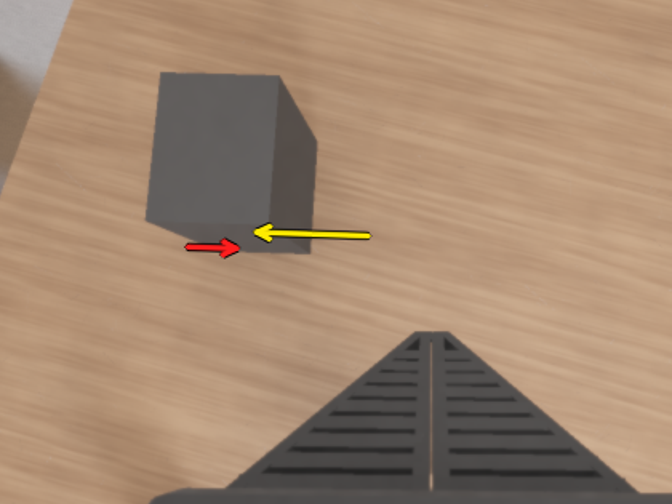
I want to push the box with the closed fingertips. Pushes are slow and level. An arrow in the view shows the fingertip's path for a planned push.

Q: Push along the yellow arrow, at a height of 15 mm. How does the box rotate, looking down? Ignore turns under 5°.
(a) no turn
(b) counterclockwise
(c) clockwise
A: c

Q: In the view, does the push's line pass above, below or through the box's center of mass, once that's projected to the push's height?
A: Below it

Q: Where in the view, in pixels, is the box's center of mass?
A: (245, 174)

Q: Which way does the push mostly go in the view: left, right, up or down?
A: left
